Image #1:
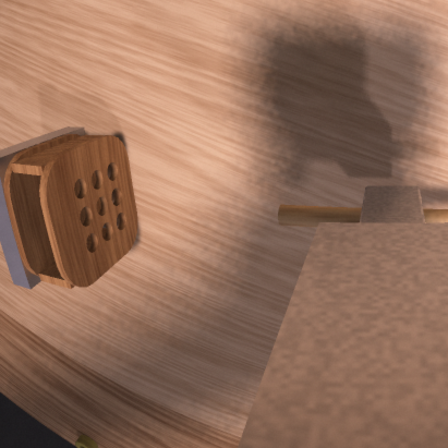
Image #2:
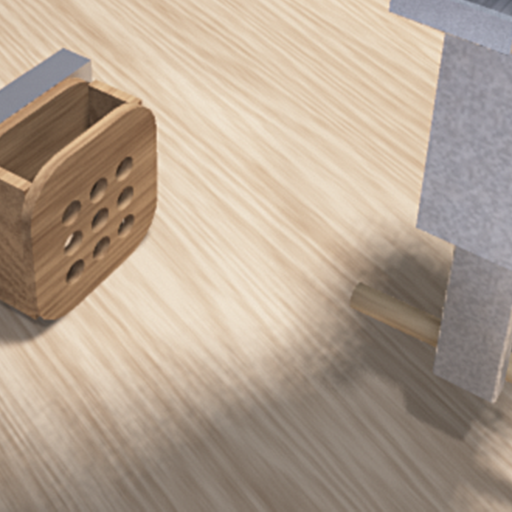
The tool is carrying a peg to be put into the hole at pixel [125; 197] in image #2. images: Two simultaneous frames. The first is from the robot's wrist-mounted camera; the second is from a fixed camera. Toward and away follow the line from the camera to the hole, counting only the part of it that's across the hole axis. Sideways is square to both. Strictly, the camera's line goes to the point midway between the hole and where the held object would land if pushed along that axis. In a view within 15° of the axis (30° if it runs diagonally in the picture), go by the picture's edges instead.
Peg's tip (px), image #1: (280, 214)
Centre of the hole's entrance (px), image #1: (97, 179)
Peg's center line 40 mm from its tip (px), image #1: (423, 219)
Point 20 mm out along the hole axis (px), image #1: (142, 183)
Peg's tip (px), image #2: (355, 294)
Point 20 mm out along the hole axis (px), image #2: (186, 227)
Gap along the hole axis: 71 mm
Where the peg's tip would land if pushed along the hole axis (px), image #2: (115, 179)
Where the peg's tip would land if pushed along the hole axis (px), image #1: (84, 198)
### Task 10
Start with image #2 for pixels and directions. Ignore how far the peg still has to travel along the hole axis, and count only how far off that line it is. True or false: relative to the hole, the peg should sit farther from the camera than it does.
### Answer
True
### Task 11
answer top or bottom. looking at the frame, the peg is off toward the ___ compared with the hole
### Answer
top
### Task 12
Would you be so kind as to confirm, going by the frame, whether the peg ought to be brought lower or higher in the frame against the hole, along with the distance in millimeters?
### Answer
Lower, 3 mm
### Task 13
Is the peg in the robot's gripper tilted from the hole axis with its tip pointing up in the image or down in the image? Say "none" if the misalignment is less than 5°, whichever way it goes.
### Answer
none
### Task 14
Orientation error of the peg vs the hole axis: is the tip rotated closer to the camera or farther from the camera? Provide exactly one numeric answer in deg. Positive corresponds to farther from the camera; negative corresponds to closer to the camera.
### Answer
1
